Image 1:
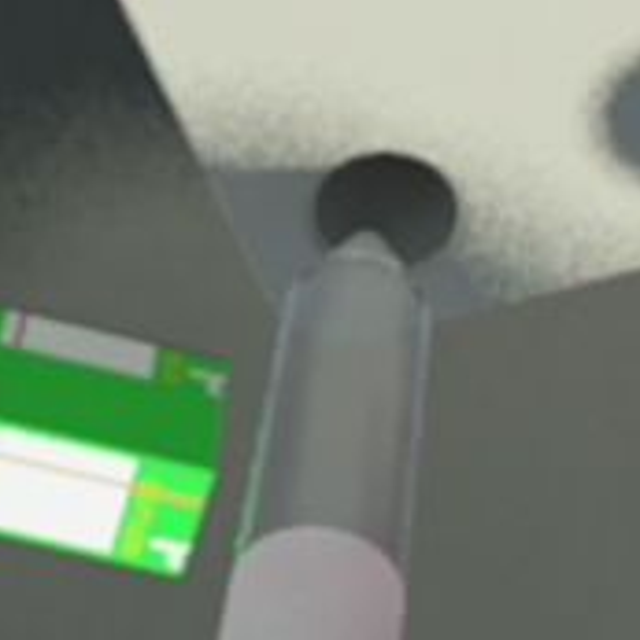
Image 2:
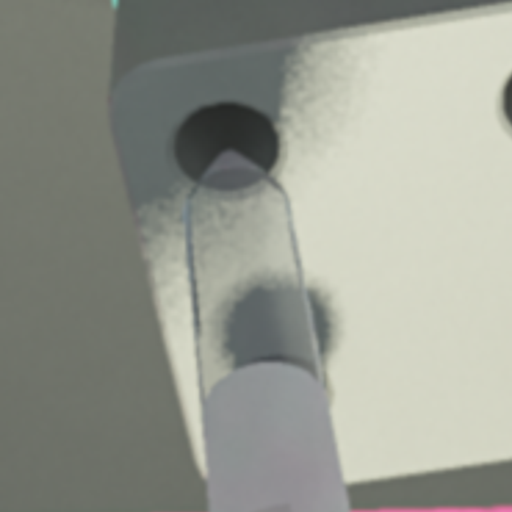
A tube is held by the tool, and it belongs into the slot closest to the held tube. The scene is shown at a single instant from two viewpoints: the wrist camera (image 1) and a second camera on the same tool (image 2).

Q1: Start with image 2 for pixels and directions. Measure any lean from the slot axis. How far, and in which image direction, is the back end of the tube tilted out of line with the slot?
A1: 3° to the right
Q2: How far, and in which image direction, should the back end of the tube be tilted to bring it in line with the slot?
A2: 3° to the left
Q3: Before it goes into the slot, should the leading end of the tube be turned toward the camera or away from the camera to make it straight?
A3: toward
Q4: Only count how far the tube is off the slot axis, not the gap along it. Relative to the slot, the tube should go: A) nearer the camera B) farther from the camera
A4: B
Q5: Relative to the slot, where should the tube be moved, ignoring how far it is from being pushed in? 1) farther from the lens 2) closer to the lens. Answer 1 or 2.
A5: 1
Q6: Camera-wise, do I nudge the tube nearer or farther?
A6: farther
